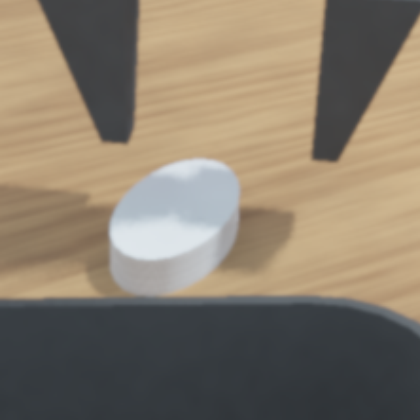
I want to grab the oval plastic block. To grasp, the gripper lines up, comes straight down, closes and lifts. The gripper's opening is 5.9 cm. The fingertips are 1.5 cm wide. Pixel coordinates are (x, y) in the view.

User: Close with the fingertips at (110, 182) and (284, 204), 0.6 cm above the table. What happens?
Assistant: It's held firmly, and lifts cleanly.
